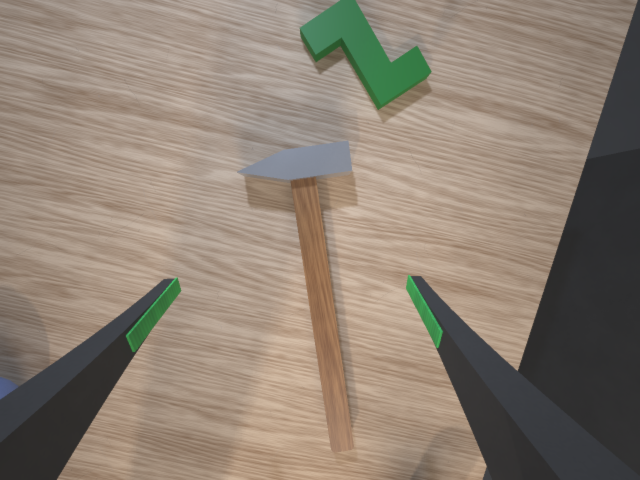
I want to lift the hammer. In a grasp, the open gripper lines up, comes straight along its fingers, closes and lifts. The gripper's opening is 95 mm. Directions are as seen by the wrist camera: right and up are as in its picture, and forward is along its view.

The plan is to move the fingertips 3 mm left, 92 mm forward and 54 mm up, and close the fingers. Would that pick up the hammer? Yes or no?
Yes

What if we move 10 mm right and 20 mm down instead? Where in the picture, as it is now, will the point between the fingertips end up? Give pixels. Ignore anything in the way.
[317, 330]

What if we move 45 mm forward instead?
[301, 270]

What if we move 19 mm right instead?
[338, 282]

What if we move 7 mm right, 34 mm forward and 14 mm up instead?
[313, 247]
